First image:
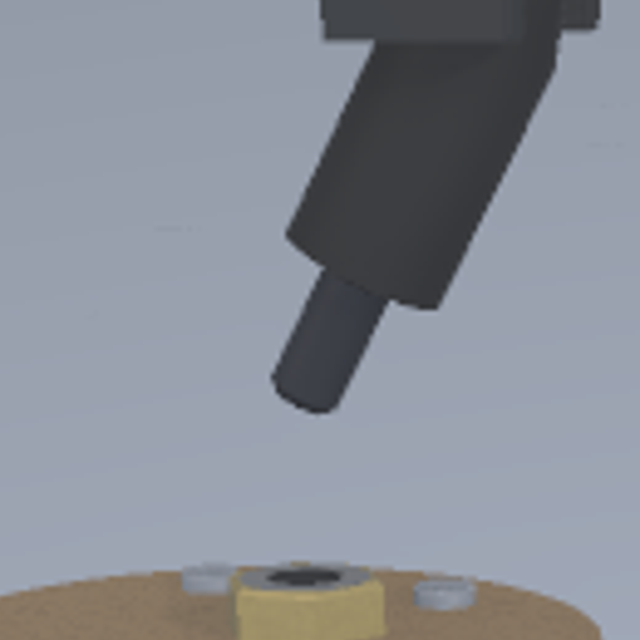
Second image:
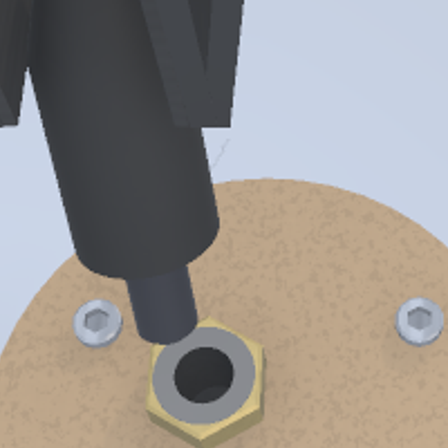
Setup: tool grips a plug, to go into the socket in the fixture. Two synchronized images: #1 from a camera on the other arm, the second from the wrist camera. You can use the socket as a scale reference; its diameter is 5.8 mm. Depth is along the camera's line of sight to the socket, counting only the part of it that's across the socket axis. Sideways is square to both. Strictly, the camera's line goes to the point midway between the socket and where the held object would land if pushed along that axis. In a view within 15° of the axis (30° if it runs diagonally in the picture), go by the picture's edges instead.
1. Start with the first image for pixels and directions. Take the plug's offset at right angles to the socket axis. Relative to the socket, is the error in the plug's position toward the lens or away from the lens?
Away from the lens

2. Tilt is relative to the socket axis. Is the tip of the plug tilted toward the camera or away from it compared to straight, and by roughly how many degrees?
Away from the camera, 6.5°

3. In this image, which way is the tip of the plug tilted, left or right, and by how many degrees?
Left, 26.6 degrees

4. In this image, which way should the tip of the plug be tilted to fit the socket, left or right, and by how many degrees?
Right, 26.6 degrees

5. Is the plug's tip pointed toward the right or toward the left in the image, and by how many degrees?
Toward the left, 26.6°
